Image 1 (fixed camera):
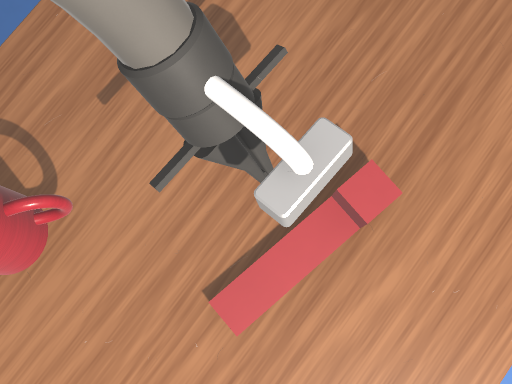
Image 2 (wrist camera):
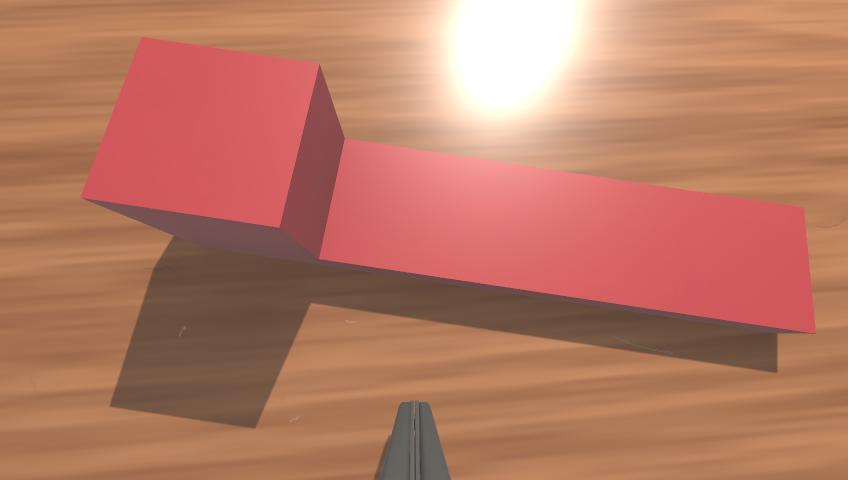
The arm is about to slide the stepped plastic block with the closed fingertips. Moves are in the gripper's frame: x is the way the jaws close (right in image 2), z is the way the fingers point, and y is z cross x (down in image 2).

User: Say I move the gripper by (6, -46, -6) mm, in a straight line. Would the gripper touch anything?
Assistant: No.

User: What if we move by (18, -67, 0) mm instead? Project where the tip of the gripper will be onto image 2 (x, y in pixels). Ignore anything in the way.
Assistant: (515, 132)

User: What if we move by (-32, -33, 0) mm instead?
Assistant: (270, 291)

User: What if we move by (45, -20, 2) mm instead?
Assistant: (603, 337)

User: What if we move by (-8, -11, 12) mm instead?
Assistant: (385, 344)

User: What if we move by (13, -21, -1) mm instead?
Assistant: (474, 340)
